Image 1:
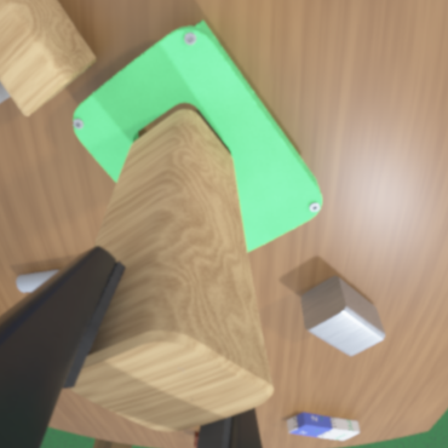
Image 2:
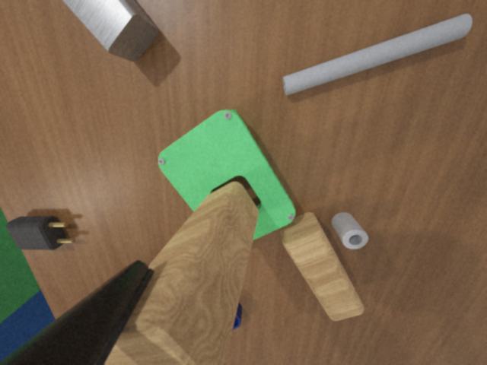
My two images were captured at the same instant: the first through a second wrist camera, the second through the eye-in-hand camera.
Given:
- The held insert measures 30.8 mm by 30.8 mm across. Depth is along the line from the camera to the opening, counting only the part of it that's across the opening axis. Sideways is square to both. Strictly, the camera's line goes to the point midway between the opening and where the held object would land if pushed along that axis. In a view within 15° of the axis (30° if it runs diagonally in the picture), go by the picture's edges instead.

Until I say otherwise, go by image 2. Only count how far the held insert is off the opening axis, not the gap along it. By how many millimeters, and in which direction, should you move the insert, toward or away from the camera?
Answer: 1.1 mm toward the camera
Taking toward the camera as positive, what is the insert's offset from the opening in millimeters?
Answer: -1.1 mm
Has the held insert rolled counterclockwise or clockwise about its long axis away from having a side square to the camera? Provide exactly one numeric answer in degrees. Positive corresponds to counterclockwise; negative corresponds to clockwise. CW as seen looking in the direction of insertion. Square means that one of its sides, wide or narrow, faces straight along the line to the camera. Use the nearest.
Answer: -33
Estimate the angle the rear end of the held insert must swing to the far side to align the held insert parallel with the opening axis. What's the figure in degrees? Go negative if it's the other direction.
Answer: -2
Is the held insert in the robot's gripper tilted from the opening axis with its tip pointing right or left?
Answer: right
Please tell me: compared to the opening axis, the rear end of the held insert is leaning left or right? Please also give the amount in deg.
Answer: 6° left
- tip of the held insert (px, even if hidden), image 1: [181, 157]
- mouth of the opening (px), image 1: [181, 149]
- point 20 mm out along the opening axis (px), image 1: [172, 176]
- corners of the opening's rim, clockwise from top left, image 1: [126, 139], [188, 95], [238, 159], [176, 196]
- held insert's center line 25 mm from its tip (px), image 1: [177, 195]
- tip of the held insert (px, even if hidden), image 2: [232, 205]
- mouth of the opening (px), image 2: [235, 199]
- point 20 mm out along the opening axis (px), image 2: [231, 213]
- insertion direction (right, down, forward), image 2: [0.09, -0.37, 0.93]
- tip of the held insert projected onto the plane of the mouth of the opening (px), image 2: [233, 200]
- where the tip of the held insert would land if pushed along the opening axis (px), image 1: [184, 147]
